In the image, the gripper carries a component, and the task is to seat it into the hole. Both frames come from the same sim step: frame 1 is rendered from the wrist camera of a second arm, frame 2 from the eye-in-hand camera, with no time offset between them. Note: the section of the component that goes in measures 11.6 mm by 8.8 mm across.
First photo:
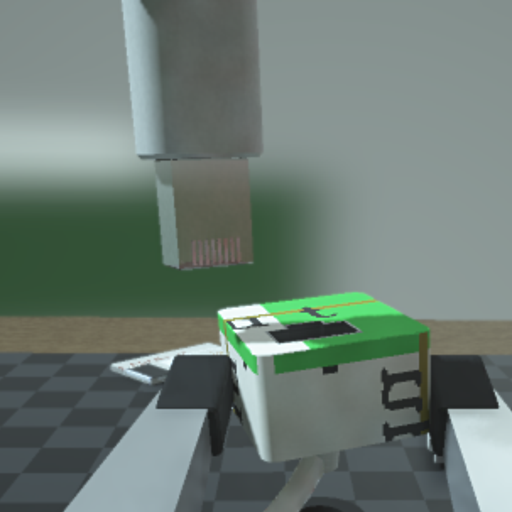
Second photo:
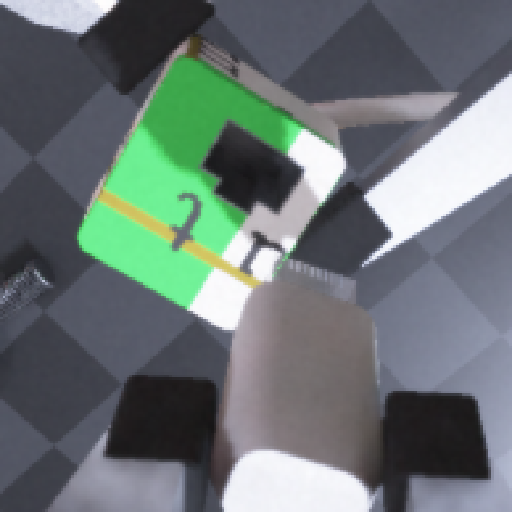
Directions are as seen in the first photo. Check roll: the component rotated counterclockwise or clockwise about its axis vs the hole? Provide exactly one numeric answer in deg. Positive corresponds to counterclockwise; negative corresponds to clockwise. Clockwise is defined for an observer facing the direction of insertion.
14
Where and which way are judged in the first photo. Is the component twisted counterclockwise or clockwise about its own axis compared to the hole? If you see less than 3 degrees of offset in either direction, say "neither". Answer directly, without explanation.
Counterclockwise
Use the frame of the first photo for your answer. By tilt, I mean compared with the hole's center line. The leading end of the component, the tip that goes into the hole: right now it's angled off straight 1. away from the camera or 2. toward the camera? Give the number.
2
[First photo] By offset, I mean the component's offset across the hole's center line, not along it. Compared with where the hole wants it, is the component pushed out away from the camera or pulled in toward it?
Pushed out
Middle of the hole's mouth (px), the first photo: (313, 332)
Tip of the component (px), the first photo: (208, 264)
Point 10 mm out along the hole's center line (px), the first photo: (308, 265)
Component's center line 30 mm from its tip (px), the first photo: (193, 42)
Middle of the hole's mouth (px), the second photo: (253, 167)
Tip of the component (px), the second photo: (307, 287)
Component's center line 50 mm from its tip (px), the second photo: (296, 480)
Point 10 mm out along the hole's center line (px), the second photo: (252, 190)
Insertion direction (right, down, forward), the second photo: [-0.02, -0.53, 0.85]
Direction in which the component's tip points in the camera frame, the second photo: [0.03, -0.52, 0.85]
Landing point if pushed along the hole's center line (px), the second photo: (305, 259)
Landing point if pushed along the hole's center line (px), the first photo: (216, 332)
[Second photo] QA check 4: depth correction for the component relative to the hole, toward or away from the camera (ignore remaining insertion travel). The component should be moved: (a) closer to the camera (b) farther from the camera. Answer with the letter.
a
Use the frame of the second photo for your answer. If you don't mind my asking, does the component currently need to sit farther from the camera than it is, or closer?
closer
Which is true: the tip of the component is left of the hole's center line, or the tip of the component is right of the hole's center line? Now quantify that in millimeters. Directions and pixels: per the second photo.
Right, 6.8 mm
